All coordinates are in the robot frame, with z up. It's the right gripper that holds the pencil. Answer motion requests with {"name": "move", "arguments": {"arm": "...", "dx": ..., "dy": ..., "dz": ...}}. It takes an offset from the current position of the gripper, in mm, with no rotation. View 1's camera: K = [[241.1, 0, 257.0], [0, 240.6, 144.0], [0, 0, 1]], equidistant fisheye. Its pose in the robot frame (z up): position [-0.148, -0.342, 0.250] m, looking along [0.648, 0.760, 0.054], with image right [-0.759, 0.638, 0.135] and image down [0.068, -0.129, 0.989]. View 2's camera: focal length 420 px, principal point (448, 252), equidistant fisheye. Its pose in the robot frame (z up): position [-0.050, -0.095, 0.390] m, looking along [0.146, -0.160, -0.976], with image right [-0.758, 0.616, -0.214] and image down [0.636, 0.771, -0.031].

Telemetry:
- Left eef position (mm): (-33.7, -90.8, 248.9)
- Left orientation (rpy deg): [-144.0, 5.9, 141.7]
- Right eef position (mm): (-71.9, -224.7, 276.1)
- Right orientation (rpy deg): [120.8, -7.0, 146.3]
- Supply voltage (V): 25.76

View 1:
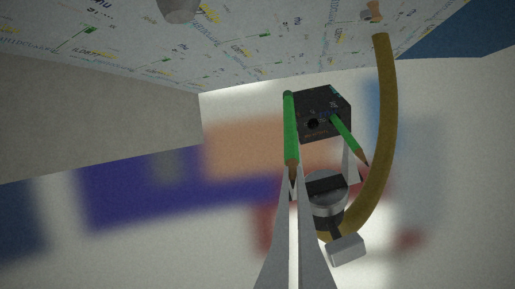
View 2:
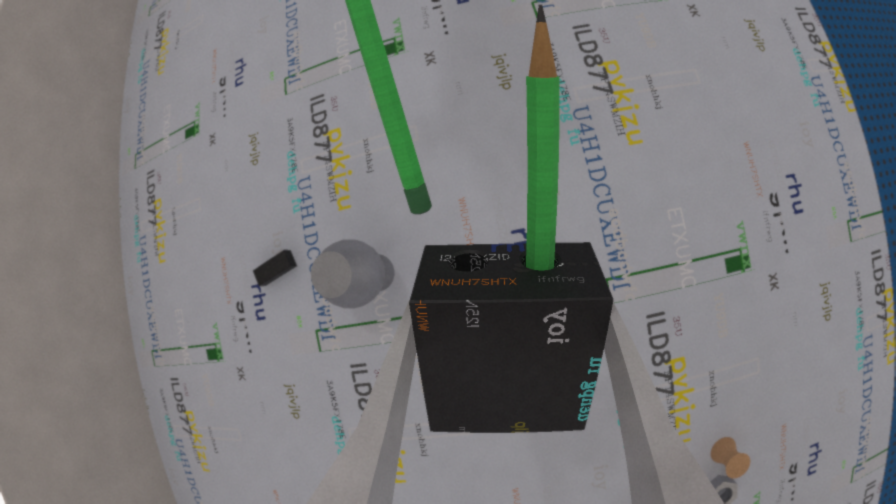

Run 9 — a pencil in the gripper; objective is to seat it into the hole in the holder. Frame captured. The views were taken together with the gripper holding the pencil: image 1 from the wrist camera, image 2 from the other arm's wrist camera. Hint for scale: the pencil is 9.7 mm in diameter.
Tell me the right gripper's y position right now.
-224.7
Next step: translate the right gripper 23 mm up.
{"name": "move", "arguments": {"arm": "right", "dx": 0.0, "dy": 0.0, "dz": 23.0}}
